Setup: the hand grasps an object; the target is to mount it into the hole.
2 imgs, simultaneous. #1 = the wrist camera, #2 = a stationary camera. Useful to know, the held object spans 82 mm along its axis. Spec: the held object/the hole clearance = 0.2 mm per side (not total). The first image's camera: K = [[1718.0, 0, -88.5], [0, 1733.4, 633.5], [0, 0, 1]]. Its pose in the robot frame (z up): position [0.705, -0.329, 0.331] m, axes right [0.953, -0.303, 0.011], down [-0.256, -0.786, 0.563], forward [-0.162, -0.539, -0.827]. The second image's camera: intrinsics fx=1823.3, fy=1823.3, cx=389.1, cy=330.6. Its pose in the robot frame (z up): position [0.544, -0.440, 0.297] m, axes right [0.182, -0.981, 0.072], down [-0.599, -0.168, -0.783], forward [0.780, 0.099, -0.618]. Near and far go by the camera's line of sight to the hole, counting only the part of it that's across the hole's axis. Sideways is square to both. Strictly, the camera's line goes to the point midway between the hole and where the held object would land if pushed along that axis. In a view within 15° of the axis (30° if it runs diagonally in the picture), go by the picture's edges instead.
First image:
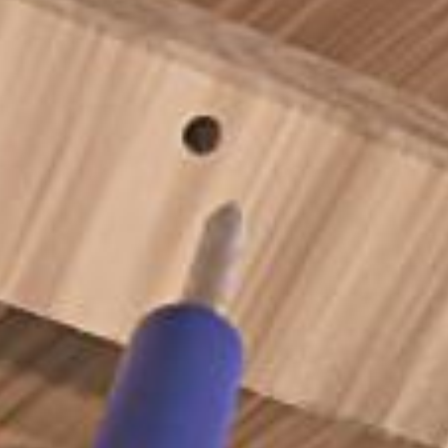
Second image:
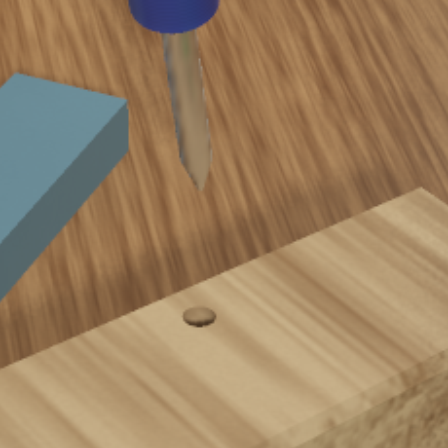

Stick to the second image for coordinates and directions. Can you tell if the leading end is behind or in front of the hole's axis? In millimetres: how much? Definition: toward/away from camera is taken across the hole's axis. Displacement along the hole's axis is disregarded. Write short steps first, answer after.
The second image: leading end at [200, 189], hole at [199, 316]
The first image: leading end at [232, 202], hole at [202, 135]
Let g be the gap along the axis, d the offset away from the second image's camera, and s the offset to the right in the second image
s ≈ 0.0 mm
In the second image it looks 15.0 mm out along the axis: 0.79 g + 0.62 d = 15.0
In the first image it looks -0.1 mm across the axis (right is positive): 1.0 d + 0.06 s = -0.1
Solving: g = 19.1 mm, d = -0.1 mm
=> In front, 0.1 mm
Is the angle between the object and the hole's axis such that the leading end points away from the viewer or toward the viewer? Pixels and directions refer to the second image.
Away
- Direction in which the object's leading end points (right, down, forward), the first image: [0.27, -0.59, 0.76]
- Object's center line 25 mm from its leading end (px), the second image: [179, 38]
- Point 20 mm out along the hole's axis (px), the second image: [200, 182]
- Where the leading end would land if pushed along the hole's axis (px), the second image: [199, 316]
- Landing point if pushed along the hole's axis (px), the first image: [202, 135]
